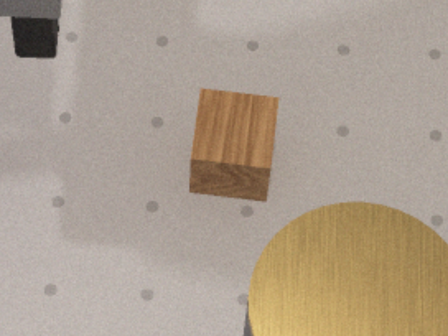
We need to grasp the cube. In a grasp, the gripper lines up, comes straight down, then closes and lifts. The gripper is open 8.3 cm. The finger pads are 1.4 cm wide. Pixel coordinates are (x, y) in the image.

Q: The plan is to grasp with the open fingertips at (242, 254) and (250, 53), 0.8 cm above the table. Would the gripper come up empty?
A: No
